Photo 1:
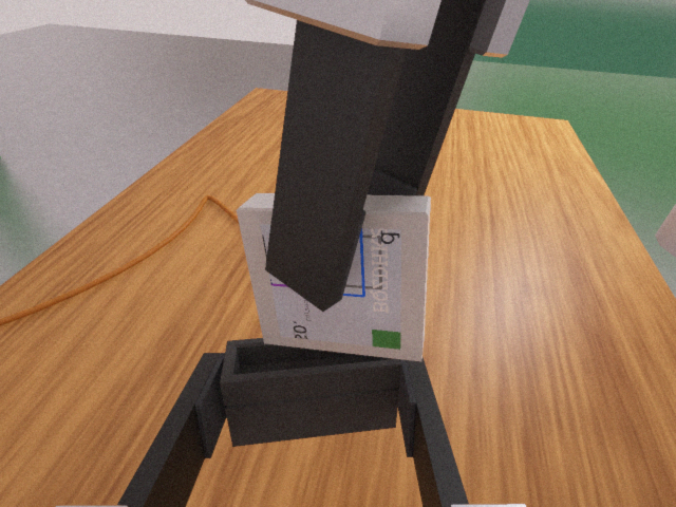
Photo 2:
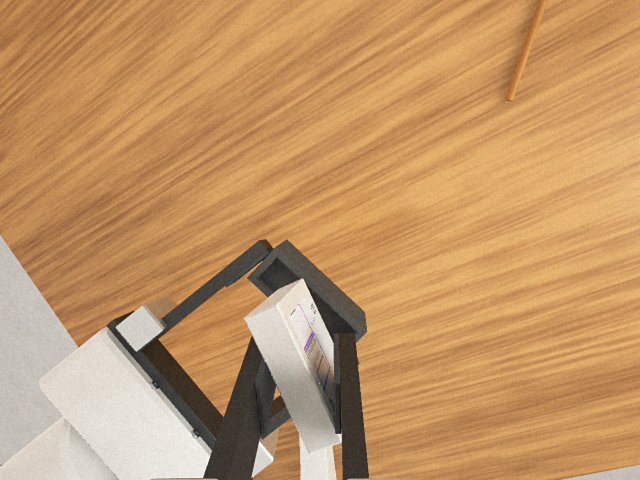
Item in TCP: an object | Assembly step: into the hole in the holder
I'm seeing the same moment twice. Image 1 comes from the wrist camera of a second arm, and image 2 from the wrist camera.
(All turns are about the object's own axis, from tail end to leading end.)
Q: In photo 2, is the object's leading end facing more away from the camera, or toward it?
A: Away
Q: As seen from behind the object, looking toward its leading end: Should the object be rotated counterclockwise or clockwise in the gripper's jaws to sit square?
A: Clockwise
